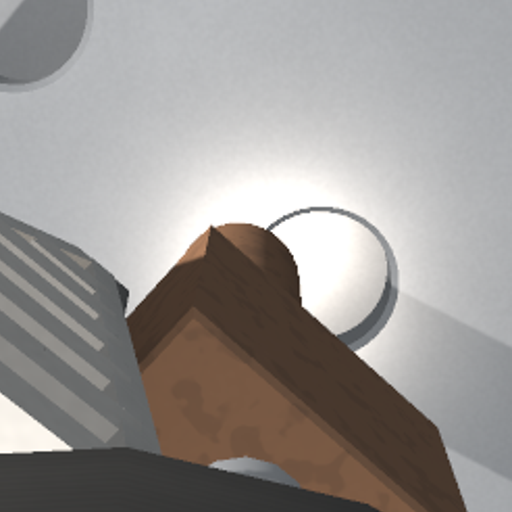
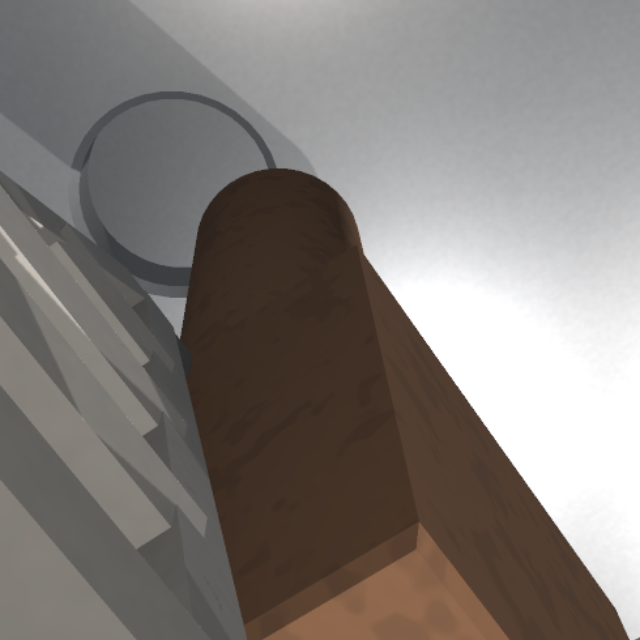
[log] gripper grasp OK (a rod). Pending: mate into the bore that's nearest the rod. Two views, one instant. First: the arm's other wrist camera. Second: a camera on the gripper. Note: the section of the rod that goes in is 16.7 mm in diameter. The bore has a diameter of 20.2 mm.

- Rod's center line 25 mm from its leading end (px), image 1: [233, 332]
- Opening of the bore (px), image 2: [175, 197]
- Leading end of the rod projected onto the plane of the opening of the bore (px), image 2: [277, 234]
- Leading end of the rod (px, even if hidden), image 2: [277, 243]
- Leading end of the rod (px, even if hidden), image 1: [238, 280]
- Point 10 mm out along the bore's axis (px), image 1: [323, 305]
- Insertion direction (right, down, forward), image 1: [0.03, -0.34, 0.94]

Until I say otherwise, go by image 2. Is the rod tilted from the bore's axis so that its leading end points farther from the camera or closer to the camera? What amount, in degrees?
1.0° closer
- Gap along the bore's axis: 0.0031 m
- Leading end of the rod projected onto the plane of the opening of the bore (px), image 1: [238, 274]
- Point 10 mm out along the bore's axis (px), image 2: [166, 225]

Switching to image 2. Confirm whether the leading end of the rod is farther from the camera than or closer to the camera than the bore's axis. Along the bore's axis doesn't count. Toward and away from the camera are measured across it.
Farther

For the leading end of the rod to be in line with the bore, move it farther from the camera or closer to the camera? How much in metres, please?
0.0023 m closer
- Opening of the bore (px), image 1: [319, 285]

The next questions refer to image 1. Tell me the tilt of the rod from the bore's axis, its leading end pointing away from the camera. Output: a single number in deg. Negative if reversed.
1.0
